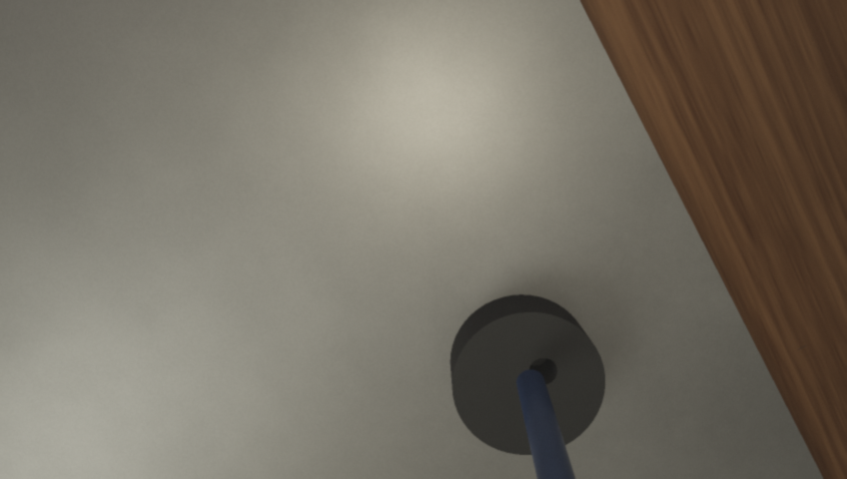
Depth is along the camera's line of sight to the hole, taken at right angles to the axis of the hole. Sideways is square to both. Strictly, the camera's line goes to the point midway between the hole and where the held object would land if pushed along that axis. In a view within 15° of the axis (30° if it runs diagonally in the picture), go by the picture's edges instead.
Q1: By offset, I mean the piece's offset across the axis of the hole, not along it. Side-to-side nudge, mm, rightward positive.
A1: 4.3 mm

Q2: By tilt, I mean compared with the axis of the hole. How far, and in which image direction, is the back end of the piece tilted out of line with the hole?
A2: 3° to the left

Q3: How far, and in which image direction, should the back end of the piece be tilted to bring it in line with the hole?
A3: 3° to the right
